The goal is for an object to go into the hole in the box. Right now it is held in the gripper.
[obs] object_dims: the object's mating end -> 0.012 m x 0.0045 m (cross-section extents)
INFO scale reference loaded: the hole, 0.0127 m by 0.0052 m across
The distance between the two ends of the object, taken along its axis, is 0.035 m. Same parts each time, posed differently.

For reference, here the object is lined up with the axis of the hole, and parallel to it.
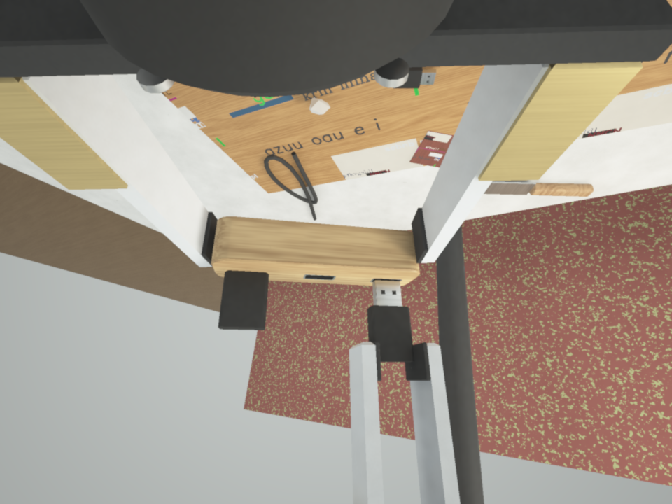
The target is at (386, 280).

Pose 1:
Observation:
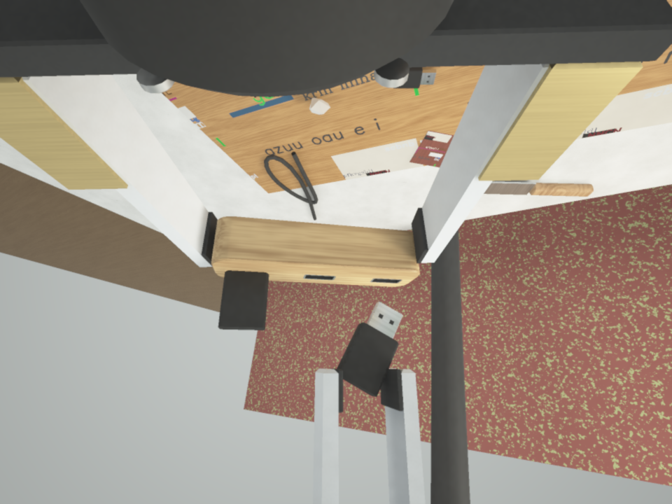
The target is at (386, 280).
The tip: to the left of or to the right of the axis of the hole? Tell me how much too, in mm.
Right, 0.6 mm

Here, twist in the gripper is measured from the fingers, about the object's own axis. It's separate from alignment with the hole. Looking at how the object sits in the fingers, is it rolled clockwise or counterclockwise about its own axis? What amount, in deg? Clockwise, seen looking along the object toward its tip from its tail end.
0°

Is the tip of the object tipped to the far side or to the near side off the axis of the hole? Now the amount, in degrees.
Far side, 11°

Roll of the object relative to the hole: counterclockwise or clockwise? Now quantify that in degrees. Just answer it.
0°
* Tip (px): (389, 309)
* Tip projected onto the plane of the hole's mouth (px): (387, 279)
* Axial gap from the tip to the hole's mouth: 13.6 mm

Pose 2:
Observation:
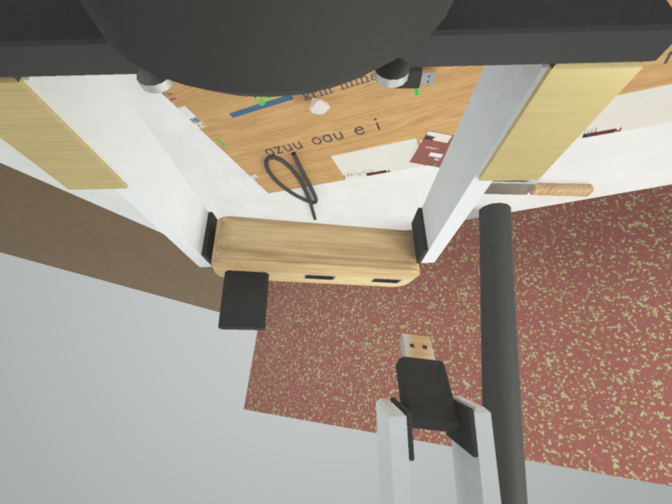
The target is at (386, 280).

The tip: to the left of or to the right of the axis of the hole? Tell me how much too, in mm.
Right, 10.1 mm

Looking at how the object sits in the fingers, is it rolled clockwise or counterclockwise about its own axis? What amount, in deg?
Clockwise, 6°

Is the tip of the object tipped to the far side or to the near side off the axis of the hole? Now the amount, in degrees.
Far side, 29°

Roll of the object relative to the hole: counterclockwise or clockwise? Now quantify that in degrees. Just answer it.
Counterclockwise, 2°
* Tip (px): (414, 337)
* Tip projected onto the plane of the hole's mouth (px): (408, 278)
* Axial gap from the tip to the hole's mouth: 26.2 mm

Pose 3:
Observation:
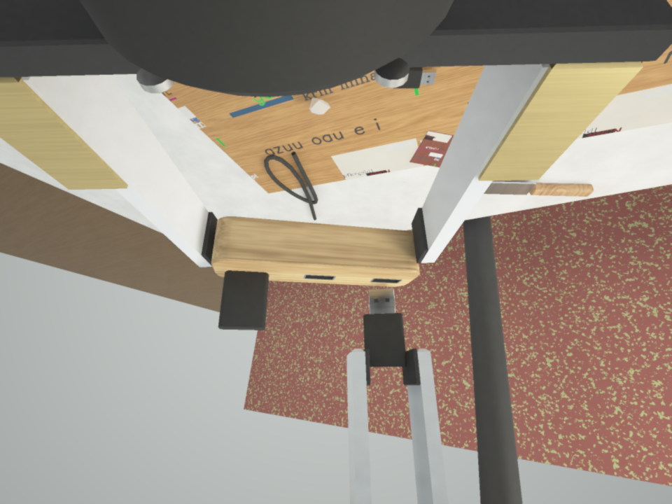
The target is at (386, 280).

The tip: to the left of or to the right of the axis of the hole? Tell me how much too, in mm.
Left, 2.5 mm

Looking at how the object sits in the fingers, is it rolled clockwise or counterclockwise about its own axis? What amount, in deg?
Counterclockwise, 13°

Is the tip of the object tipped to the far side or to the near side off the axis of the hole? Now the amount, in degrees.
Near side, 2°

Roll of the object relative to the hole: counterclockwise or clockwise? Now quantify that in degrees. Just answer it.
Counterclockwise, 20°
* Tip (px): (381, 289)
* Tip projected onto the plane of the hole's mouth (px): (380, 285)
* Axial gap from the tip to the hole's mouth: 2.1 mm

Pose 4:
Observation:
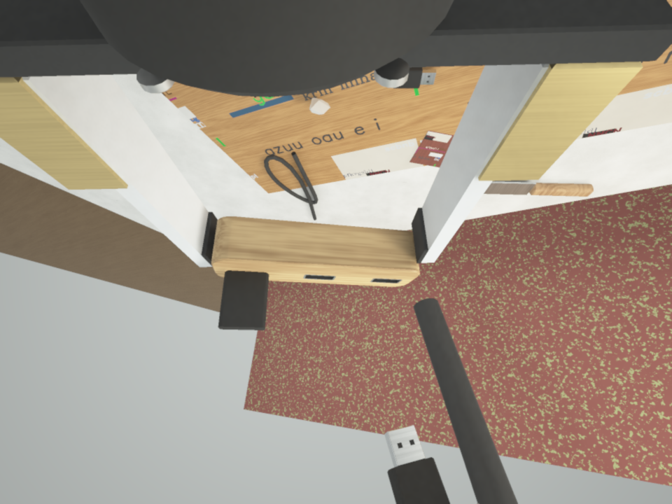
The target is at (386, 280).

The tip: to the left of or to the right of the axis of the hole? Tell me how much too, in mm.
Right, 0.9 mm

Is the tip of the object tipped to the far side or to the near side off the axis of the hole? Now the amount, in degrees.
Far side, 14°

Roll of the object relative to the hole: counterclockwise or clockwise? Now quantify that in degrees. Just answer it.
Clockwise, 1°
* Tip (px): (399, 429)
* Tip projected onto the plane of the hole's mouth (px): (388, 284)
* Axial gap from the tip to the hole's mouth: 61.2 mm

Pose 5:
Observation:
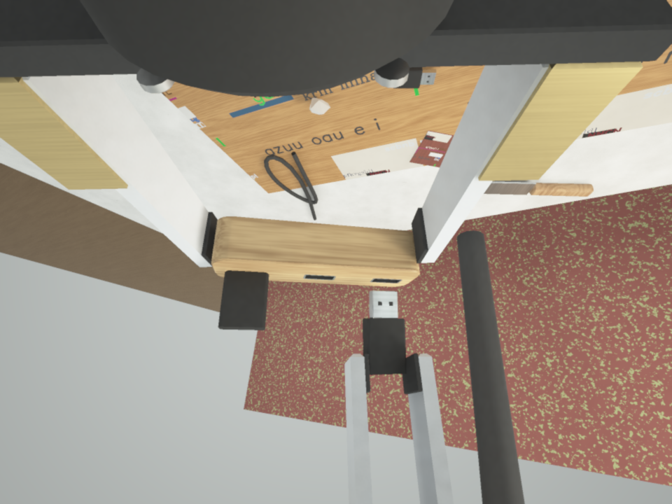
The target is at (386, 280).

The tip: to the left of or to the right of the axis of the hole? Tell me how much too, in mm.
Left, 1.6 mm

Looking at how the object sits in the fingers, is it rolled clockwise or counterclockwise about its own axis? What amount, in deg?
Clockwise, 11°

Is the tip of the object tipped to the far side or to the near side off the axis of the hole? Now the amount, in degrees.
Near side, 10°

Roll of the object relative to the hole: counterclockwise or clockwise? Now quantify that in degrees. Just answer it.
Clockwise, 4°
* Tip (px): (383, 291)
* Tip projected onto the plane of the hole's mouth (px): (382, 280)
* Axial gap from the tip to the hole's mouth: 5.3 mm

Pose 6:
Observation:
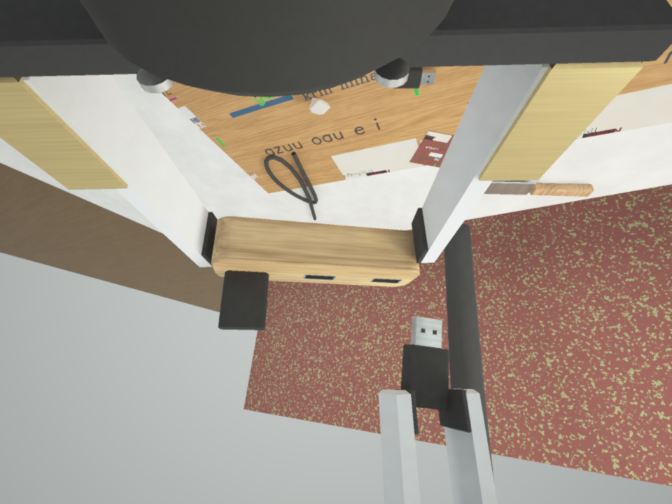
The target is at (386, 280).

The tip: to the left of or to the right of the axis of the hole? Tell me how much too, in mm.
Right, 16.3 mm

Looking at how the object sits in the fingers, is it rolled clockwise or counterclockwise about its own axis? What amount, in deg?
0°

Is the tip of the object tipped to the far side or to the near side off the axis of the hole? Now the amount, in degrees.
Near side, 3°

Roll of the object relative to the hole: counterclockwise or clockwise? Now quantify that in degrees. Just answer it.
0°
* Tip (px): (426, 318)
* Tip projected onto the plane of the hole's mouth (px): (422, 278)
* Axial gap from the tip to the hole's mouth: 18.0 mm

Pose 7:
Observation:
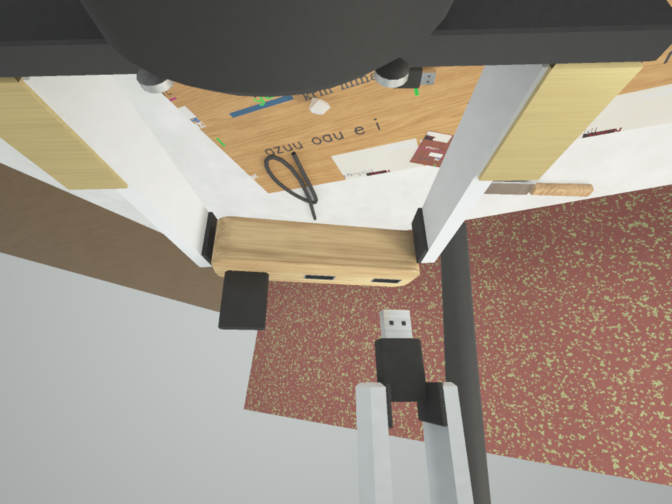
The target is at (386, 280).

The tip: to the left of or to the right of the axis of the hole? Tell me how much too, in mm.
Right, 2.6 mm

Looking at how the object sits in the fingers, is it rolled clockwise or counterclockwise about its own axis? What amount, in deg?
0°

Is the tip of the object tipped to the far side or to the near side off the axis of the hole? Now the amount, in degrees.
Far side, 2°

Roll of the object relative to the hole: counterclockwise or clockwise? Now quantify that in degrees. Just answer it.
0°
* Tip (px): (394, 310)
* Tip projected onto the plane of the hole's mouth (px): (391, 276)
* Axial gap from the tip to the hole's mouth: 15.3 mm
